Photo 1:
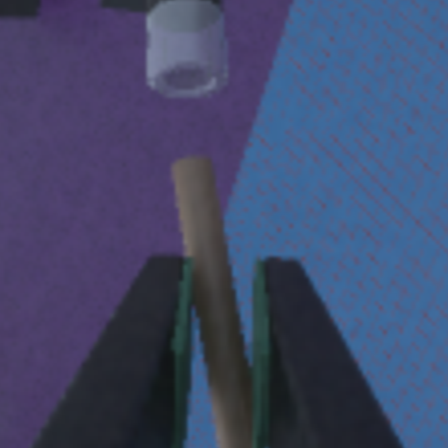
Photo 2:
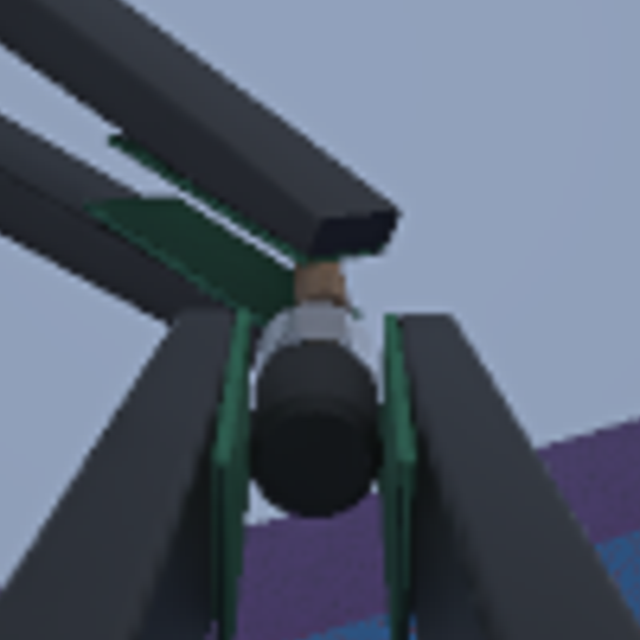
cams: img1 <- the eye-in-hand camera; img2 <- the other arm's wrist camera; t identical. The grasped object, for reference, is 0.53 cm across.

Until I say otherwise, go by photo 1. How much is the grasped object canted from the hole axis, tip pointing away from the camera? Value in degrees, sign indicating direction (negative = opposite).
0

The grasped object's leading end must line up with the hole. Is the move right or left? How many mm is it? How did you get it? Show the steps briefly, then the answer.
Tip at (192, 164), hole at (188, 81)
Gap along the axis ≈ 11.6 mm
Pushed straight in, it lands at (187, 85)
Its miss has a component of 0.9 px left
Scale that way ≈ 7.51 px/mm
Offset = 0.9 / 7.51 = 0.1 mm
Answer: right, 0.1 mm

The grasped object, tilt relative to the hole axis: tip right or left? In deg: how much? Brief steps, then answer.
Tip at (192, 164)
30 mm back along its center line: (231, 391)
If it were straight, that would be at (204, 394)
The difference has a component of 27.0 px right
At about 8.38 px/mm, that's 27.0 / 8.38 = 3.2 mm
Its tail end leans asin(3.2 / 30) = 6° that way, so its tip points left
Answer: left, 6°

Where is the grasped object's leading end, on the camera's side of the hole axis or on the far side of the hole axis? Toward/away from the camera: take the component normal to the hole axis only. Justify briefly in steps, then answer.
Photo 1: tip at (192, 164), hole at (188, 81)
Photo 2: tip at (325, 319), hole at (316, 357)
Let g be the gap along the axis, d the offset away from photo 1's camera, and s the offset to the right in photo 1
s ≈ -0.1 mm
In photo 1 it looks 10.7 mm out along the axis: 0.88 g + 0.47 d = 10.7
In photo 2 it looks 0.8 mm across the axis (right is positive): 0.95 d - 0.32 s = 0.8
Solving: g = 11.7 mm, d = 0.8 mm
Answer: far side
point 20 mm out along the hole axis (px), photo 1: (196, 223)
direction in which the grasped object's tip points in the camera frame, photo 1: [-0.16, -0.88, 0.45]
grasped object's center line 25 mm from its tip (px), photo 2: (318, 271)
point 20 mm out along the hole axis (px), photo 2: (316, 291)
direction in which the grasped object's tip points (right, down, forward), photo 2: [0.00, 0.07, -1.00]
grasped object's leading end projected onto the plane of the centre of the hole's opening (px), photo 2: (325, 359)
